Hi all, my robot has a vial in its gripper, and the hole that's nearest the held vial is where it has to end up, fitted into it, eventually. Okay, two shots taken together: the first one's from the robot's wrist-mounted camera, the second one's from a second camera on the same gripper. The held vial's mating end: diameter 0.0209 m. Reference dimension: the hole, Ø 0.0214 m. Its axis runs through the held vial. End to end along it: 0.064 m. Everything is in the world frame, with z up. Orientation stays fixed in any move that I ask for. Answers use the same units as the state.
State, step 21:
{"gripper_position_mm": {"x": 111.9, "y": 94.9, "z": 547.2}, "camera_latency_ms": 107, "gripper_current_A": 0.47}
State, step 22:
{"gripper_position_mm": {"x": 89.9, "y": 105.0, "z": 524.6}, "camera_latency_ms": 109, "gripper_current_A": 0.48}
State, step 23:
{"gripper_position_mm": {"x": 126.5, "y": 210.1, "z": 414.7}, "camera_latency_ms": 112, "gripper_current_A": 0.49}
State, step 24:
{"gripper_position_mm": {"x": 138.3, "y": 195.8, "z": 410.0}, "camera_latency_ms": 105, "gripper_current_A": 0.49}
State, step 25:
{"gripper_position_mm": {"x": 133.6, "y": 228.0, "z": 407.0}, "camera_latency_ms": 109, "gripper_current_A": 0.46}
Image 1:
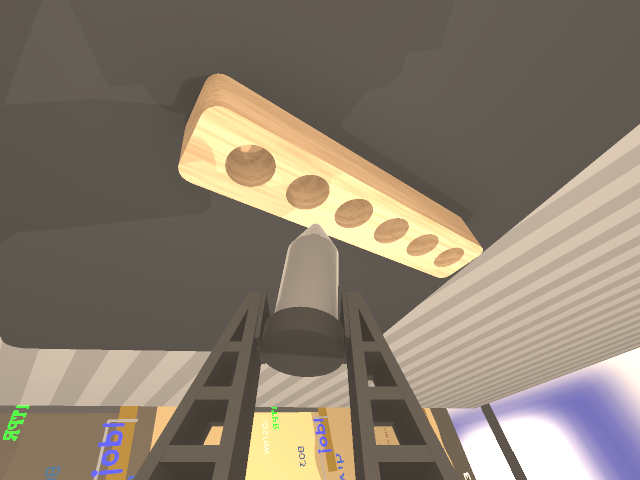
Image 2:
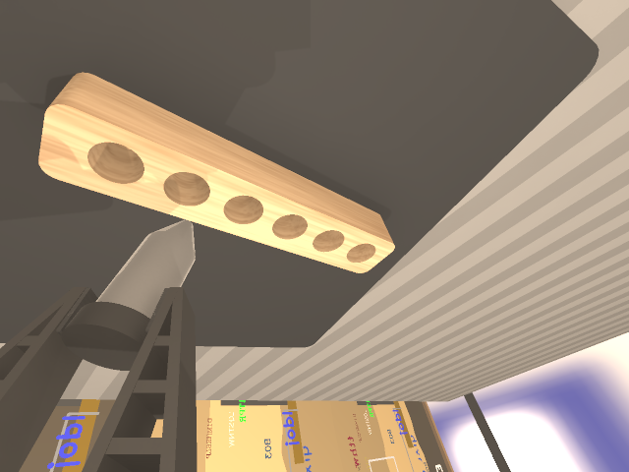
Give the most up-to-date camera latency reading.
109 ms

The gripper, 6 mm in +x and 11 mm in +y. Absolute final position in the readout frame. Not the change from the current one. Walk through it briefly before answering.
Now at {"x": 133.6, "y": 228.0, "z": 407.0}
Move by {"x": 6.0, "y": 11.0, "z": 0.0}
x: 133.6 + 6.0 = 139.6
y: 228.0 + 11.0 = 239.0
z: 407.0 + 0.0 = 407.0
=> {"x": 139.6, "y": 239.0, "z": 407.0}

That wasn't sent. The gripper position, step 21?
{"x": 111.9, "y": 94.9, "z": 547.2}

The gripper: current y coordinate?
228.0 mm

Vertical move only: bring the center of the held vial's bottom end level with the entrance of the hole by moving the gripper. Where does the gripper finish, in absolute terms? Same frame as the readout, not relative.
{"x": 133.6, "y": 228.0, "z": 387.1}
